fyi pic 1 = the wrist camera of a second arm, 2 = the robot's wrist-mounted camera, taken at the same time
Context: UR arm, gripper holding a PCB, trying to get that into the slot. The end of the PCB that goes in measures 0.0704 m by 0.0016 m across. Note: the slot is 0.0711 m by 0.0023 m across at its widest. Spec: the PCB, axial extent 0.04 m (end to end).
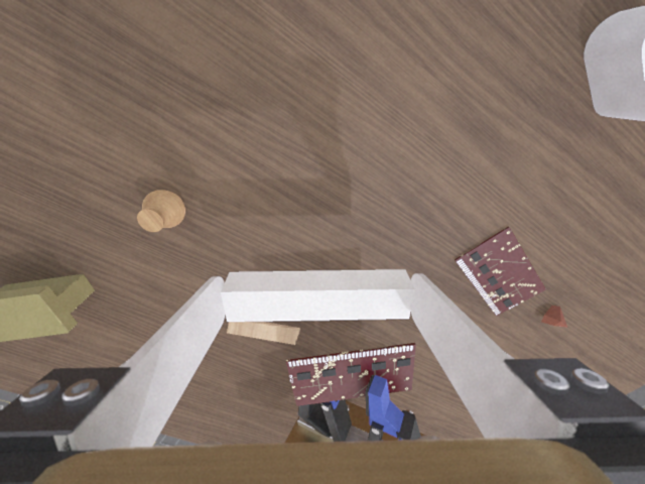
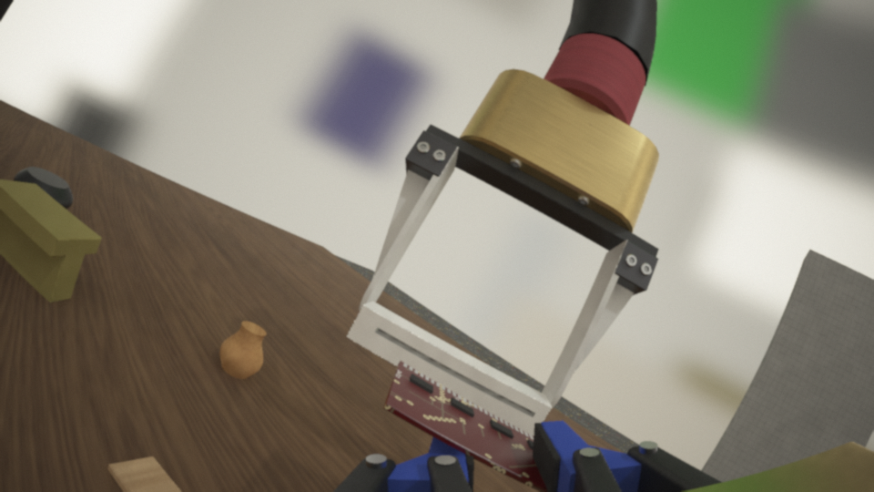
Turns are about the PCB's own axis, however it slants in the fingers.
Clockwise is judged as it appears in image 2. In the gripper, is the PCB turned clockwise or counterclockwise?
clockwise

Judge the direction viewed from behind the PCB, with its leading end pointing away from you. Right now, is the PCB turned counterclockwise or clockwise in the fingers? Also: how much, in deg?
clockwise, 32°

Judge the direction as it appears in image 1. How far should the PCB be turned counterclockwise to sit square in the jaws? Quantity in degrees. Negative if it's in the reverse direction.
-32
